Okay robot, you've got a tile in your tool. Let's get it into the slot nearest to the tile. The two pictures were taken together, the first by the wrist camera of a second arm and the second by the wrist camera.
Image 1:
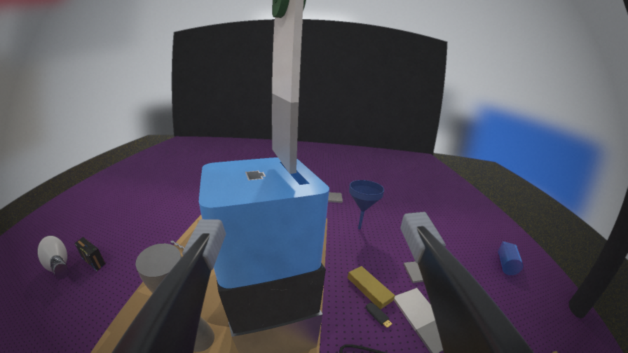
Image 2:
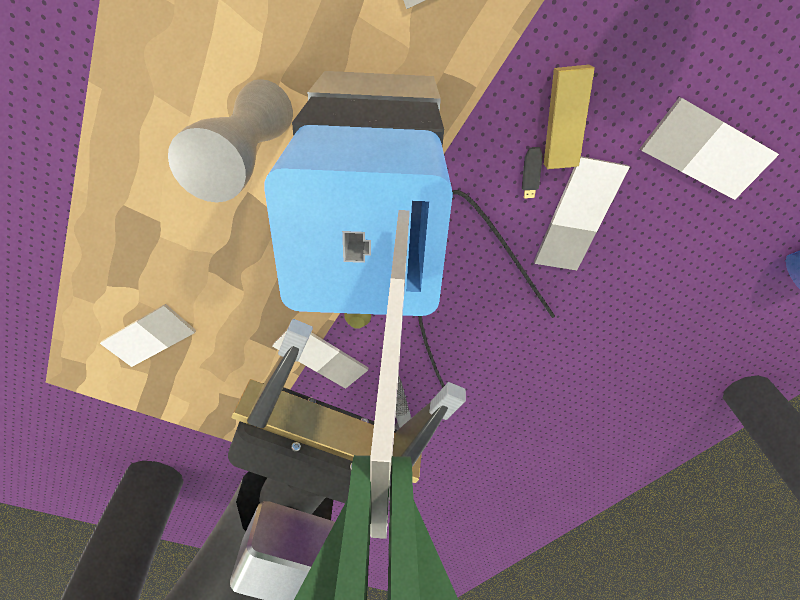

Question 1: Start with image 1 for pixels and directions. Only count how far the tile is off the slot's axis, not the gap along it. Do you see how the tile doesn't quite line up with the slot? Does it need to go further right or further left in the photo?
It needs to go further right.

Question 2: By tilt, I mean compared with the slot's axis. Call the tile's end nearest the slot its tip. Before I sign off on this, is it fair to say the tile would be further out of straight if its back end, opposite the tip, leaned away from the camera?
No
